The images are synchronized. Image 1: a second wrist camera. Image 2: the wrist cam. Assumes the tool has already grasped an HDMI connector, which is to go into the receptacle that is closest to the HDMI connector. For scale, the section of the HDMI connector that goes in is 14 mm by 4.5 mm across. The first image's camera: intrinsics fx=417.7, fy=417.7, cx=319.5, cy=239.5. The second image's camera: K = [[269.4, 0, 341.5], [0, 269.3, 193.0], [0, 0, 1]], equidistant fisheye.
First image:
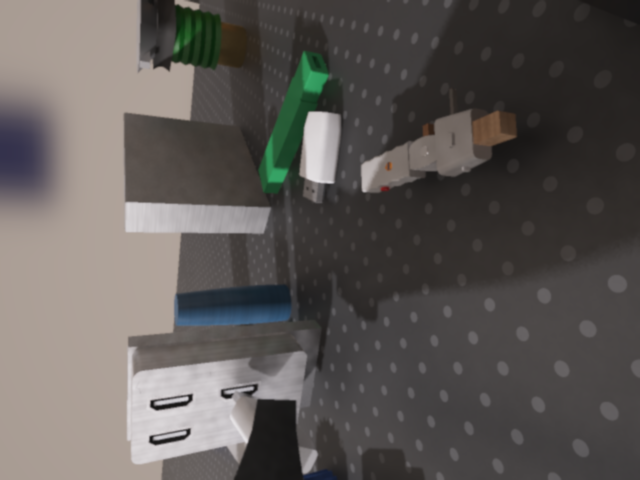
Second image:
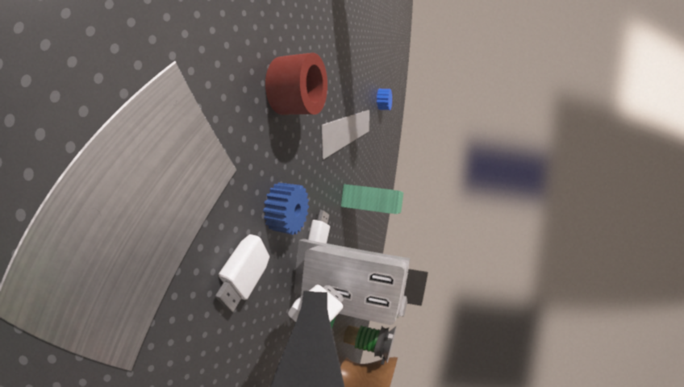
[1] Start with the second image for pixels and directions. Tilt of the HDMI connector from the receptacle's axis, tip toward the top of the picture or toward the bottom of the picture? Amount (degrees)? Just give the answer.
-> 8 deg up

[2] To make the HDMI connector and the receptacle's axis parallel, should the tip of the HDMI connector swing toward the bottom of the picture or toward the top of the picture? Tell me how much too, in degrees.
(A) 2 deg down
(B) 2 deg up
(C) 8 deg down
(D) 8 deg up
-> C

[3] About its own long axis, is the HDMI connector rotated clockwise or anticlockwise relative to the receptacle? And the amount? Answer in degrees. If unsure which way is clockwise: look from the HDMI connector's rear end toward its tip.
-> 28 deg clockwise

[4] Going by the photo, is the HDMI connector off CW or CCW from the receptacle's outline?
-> It's off 28° CW.

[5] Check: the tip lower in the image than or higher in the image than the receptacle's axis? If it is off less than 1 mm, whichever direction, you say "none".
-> Higher

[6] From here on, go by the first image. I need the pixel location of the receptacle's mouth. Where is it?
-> [239, 391]

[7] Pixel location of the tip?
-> [247, 400]

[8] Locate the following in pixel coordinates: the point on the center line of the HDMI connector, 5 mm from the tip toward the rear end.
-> [252, 407]

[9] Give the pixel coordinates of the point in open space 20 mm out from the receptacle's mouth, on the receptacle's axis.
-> [254, 428]

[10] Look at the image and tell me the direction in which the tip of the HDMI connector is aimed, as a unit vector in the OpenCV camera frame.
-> [-0.52, -0.16, 0.84]

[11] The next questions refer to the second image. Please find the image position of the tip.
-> [334, 292]

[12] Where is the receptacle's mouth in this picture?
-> [339, 292]

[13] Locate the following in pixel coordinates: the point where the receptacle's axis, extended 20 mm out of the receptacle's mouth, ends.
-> [328, 303]

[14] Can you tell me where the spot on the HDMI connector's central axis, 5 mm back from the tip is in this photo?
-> [330, 296]

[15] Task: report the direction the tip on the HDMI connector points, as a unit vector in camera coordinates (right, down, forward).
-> [0.43, -0.11, 0.90]

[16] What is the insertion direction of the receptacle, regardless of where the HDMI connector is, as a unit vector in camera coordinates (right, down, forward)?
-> [0.32, 0.03, 0.95]

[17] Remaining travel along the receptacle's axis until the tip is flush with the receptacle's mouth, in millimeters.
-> 4 mm

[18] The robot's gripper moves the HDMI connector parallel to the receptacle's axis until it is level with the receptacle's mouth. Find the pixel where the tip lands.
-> [336, 290]

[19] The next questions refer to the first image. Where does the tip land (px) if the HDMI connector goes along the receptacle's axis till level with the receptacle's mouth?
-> [244, 393]
